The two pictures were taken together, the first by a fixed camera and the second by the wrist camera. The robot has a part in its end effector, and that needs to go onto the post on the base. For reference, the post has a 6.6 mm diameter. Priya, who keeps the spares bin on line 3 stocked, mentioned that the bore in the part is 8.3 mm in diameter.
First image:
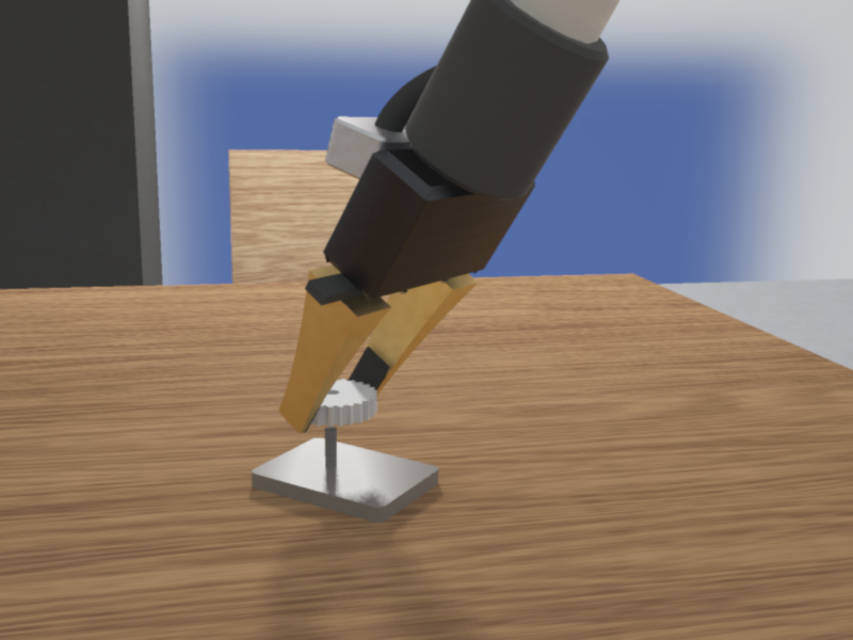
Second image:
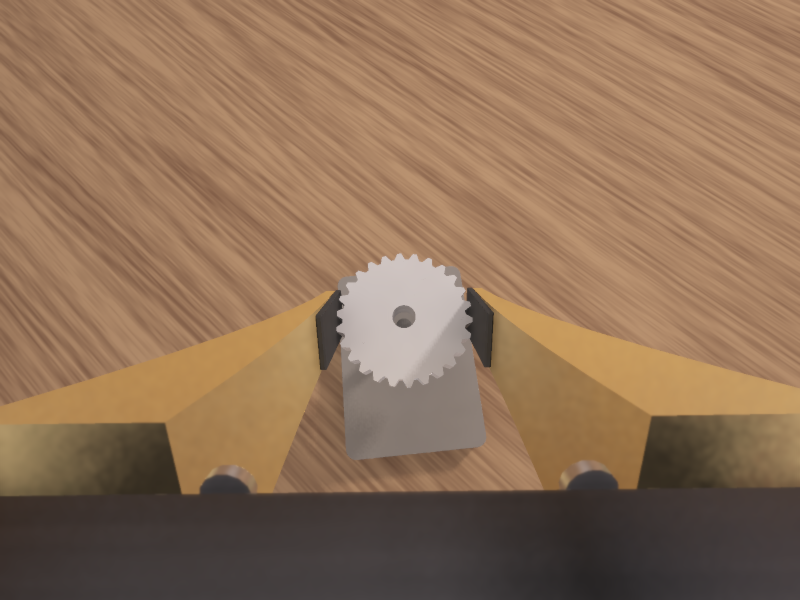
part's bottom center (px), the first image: (332, 410)
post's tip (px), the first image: (330, 428)
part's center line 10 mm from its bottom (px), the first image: (332, 393)
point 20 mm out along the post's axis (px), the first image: (330, 393)
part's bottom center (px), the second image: (404, 322)
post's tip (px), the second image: (403, 326)
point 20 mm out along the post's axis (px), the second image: (403, 314)
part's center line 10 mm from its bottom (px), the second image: (403, 316)
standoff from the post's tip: 10.3 mm
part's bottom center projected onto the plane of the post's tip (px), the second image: (404, 328)
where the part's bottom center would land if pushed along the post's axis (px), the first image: (332, 428)
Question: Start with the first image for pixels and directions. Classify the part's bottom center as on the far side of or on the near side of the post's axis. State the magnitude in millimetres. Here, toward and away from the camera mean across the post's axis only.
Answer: near side, 0.4 mm
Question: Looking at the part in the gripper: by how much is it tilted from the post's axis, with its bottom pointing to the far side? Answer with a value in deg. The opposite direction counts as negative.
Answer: 0
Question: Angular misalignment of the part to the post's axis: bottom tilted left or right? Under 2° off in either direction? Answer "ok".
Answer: ok
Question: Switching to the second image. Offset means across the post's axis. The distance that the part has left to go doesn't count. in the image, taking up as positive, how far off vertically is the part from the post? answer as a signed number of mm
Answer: -0.9 mm
